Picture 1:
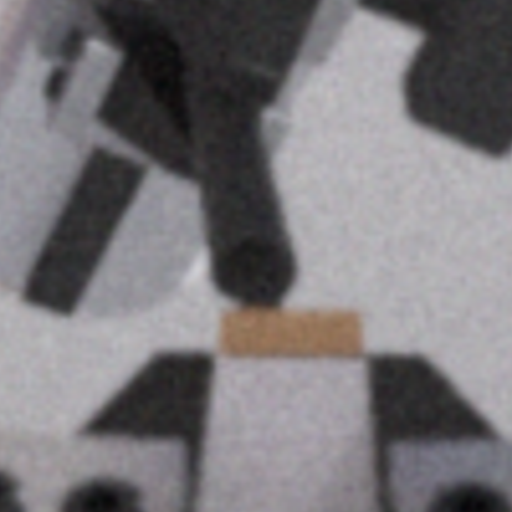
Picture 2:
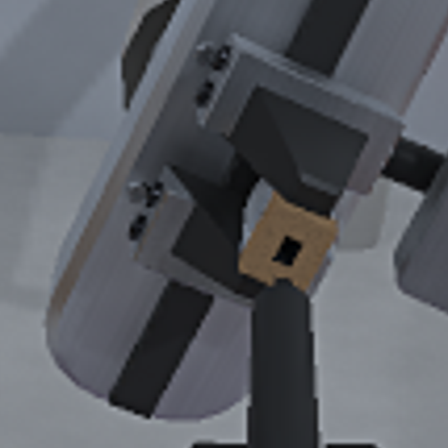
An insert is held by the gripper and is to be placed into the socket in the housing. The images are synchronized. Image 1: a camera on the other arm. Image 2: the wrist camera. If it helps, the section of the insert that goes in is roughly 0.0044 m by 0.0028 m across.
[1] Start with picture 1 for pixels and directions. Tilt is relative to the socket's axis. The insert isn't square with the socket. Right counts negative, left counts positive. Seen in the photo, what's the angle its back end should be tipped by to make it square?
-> -8°

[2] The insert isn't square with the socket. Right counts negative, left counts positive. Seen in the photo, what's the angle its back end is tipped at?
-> 8°

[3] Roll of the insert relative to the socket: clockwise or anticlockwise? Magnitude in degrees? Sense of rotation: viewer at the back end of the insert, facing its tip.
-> Hard to tell from this view: probably between 15 degrees clockwise and 19 degrees anticlockwise. I'd look again from closer, or from another side.

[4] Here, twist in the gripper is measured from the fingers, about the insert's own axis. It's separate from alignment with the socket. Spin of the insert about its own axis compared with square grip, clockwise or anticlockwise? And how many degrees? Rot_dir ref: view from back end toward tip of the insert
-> Hard to tell from this view: somewhere between 18 degrees clockwise and 16 degrees anticlockwise. I'd look again from closer, or from another side.

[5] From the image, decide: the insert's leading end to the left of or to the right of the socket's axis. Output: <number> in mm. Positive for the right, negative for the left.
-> -3.1

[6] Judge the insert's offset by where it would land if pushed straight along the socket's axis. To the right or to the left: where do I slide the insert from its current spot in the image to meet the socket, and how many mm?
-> To the right, 3.1 mm

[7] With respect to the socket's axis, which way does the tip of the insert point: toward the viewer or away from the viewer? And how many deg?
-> 4 degrees away

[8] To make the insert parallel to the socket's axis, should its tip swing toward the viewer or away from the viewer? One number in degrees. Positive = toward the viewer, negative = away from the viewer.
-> 4
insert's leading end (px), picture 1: (261, 307)
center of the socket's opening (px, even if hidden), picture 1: (290, 360)
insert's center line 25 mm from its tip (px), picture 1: (238, 194)
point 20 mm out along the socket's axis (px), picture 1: (292, 266)
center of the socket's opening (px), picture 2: (288, 251)
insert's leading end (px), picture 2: (281, 289)
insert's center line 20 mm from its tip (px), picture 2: (281, 359)
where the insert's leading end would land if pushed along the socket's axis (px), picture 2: (281, 267)
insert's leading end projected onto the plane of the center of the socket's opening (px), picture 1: (258, 357)

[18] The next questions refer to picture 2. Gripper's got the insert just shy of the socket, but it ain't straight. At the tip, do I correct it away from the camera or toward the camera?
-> Away

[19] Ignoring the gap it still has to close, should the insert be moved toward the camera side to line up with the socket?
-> Yes
